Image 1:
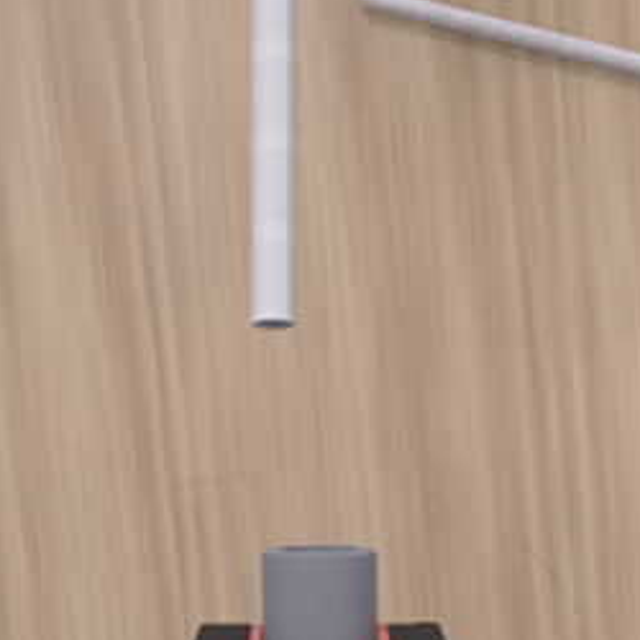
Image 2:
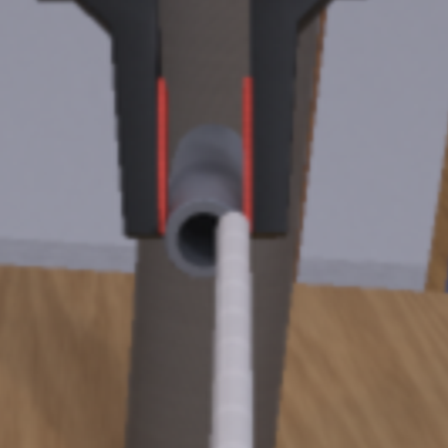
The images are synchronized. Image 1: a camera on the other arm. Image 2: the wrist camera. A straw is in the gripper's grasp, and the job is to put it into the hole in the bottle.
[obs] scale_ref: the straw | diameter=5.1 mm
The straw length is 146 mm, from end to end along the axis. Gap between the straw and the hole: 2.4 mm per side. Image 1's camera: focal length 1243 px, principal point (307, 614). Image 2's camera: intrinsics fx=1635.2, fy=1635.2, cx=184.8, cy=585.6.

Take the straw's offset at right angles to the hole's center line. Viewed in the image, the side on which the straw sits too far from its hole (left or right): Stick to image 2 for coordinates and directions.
Right
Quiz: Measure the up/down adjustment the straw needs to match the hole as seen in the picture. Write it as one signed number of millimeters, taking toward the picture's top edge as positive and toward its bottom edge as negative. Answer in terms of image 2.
-6.9 mm
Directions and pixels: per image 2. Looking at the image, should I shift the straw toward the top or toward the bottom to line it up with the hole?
Shift it toward the bottom of the image.
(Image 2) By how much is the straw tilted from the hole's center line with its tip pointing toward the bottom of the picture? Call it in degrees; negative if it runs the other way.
-9
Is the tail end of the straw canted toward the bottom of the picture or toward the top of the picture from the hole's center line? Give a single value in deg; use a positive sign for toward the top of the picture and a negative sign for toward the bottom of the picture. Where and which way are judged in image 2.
-9
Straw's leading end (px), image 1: (273, 324)
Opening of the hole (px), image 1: (319, 548)
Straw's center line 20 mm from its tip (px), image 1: (273, 156)
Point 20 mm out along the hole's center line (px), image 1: (319, 388)
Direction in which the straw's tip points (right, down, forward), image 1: [0.00, 1.00, -0.03]
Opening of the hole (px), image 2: (204, 239)
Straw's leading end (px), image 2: (233, 227)
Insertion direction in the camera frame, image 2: [0.03, -0.38, 0.93]
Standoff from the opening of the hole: 27.1 mm
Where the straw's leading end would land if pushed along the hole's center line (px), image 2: (233, 201)
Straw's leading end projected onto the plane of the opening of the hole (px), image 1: (275, 553)
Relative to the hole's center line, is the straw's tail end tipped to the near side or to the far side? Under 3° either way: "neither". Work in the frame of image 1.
Far side
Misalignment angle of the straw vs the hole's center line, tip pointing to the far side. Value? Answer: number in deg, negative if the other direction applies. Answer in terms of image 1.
-9
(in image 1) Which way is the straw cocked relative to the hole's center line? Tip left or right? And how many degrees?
0°
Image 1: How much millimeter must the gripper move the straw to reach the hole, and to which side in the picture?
5.5 mm to the right
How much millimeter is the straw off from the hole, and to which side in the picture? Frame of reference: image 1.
5.5 mm to the left
